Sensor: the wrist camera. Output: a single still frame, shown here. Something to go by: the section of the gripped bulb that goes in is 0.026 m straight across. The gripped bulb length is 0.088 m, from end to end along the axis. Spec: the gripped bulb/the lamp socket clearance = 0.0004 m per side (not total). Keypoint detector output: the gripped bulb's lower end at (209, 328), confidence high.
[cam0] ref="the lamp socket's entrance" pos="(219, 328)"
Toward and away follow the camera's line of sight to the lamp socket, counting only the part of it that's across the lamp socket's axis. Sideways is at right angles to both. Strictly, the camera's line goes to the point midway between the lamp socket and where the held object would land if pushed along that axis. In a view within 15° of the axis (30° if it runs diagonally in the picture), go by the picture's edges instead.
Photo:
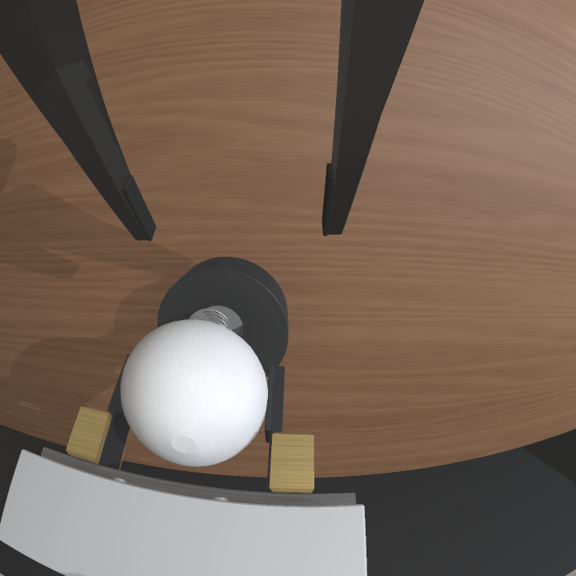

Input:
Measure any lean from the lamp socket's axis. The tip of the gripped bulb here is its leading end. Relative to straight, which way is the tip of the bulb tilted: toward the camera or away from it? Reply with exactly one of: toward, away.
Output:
away

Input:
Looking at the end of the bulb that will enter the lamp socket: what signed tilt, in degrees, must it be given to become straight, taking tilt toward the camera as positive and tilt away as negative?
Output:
3°

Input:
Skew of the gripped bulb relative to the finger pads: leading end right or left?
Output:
left

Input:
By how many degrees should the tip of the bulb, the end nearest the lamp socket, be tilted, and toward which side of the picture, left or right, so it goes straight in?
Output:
5° to the right

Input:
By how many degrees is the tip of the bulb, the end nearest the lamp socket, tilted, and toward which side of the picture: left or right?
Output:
5° to the left
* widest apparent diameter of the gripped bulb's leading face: 42 px
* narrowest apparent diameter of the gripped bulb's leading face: 38 px
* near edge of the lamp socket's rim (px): (228, 308)
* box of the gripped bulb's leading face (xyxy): [188, 309, 230, 347]
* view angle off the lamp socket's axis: 28°
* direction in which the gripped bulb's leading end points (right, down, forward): [-0.12, -0.30, 0.94]
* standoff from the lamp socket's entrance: 1.5 mm
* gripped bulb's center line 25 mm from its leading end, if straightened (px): (198, 350)
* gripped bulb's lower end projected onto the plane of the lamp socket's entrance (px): (209, 327)
